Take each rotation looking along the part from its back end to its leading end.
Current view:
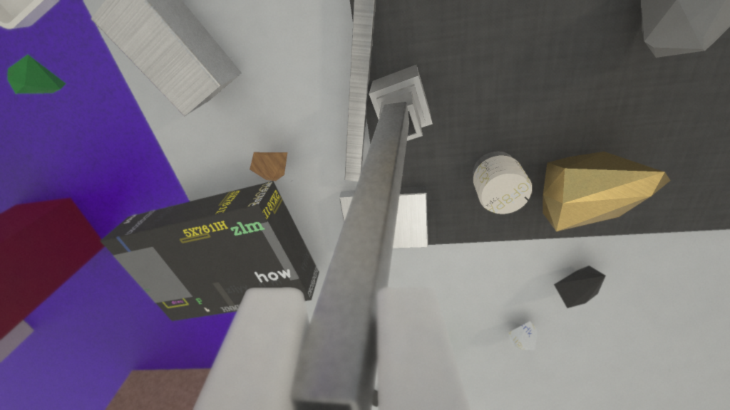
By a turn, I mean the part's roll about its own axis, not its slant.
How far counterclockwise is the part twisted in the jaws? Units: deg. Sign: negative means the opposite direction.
9
